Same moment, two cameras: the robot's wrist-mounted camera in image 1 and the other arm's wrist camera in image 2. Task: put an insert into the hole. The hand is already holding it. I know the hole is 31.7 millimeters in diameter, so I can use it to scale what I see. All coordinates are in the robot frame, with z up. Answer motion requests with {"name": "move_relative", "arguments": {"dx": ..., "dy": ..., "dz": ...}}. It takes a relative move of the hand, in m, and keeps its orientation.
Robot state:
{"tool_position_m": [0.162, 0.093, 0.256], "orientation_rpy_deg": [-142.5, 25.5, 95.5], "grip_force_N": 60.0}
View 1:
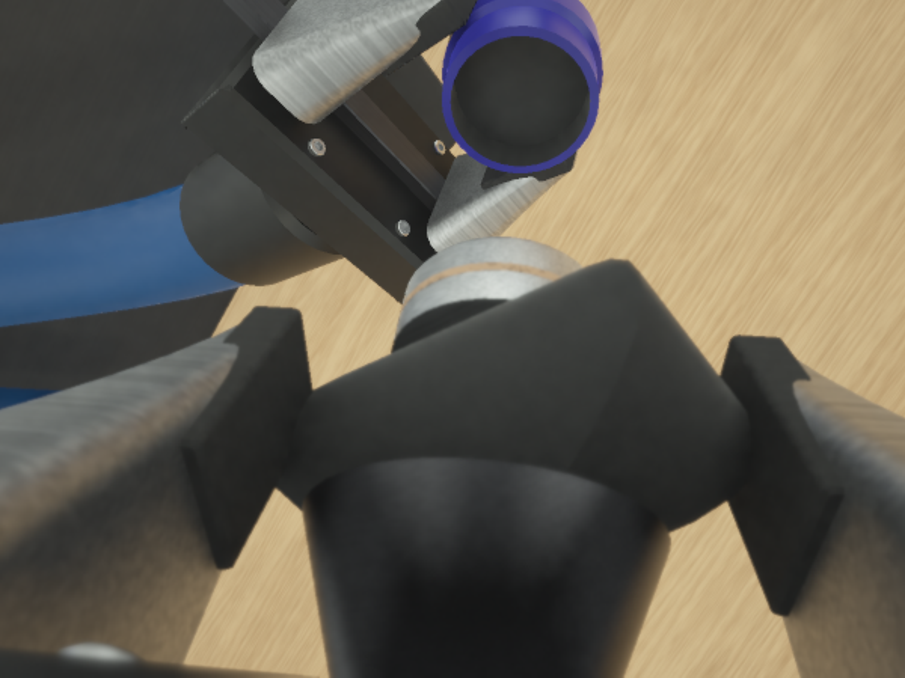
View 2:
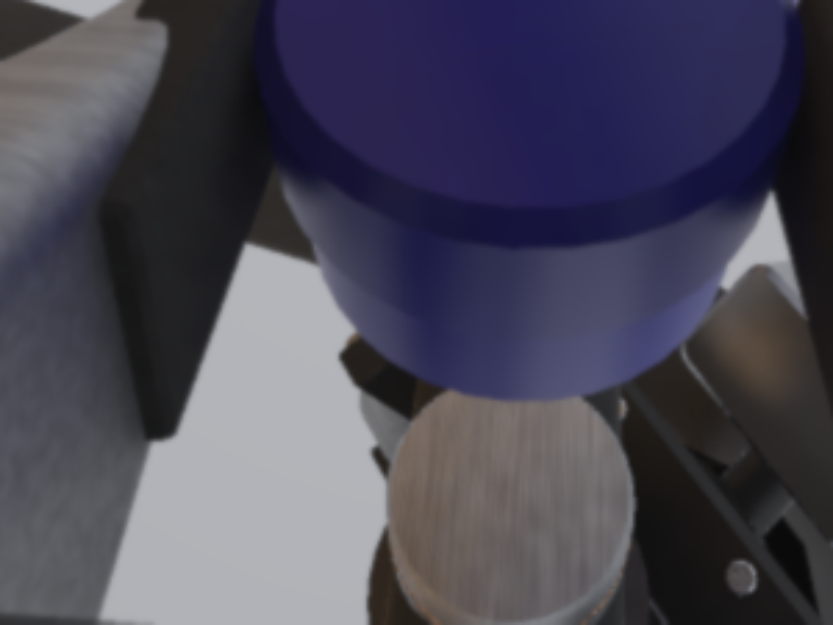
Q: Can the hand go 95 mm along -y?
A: {"name": "move_relative", "arguments": {"dx": 0.000, "dy": -0.095, "dz": 0.000}}
